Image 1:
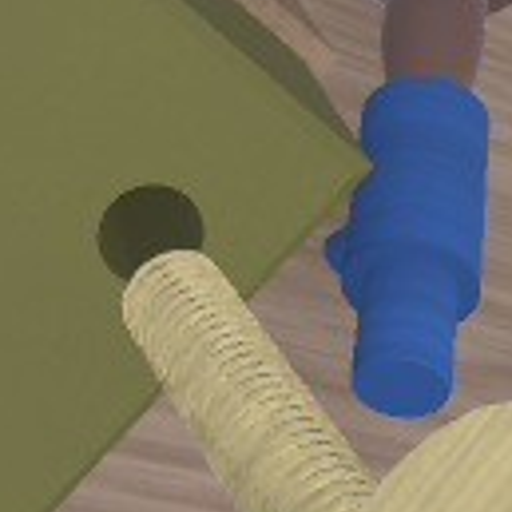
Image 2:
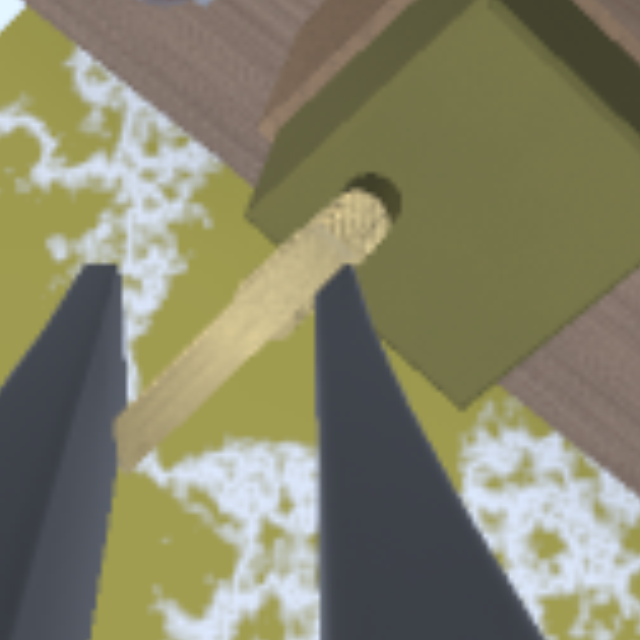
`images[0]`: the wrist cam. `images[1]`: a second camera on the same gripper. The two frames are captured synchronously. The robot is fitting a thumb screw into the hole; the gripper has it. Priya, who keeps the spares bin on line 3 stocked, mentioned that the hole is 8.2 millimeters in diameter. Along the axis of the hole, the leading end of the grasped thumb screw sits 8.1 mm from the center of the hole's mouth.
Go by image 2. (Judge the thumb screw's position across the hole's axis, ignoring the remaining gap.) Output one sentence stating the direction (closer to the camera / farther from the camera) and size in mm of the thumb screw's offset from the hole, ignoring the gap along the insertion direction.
The thumb screw is 1 mm closer to the camera.

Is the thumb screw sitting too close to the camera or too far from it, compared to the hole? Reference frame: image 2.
Too close

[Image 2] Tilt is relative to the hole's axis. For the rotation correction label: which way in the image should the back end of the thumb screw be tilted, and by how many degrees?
Right, 14°

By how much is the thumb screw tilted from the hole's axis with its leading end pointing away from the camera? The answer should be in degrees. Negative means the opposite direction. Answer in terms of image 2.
+5

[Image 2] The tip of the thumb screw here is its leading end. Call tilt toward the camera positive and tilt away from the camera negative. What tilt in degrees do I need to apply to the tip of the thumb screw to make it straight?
+5°

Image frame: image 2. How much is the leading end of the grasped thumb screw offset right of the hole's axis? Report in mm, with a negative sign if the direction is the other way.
-1

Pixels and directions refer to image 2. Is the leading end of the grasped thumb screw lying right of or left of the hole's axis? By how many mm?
left, 1 mm
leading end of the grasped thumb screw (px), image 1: (171, 296)
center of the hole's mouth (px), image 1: (151, 235)
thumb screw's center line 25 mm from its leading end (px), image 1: (310, 504)
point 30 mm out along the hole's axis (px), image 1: (200, 422)
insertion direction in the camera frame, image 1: [-0.15, -0.19, 0.97]
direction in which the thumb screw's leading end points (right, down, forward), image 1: [-0.36, -0.30, 0.88]
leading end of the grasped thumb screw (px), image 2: (359, 218)
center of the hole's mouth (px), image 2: (371, 201)
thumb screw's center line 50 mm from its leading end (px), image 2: (193, 376)
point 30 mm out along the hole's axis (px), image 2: (344, 316)
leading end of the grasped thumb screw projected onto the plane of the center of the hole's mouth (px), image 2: (366, 191)
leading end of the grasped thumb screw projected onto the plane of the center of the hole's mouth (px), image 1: (160, 253)

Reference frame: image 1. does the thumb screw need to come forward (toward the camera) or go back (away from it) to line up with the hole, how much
forward, 2 mm
